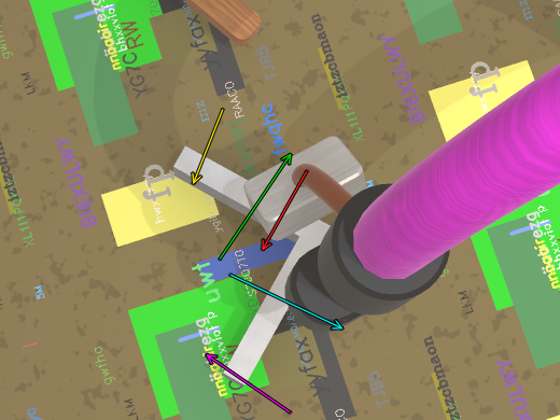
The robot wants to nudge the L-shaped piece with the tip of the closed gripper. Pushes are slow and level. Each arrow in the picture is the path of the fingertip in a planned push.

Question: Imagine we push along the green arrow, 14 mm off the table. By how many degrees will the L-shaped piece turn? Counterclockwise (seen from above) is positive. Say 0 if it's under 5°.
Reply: -24
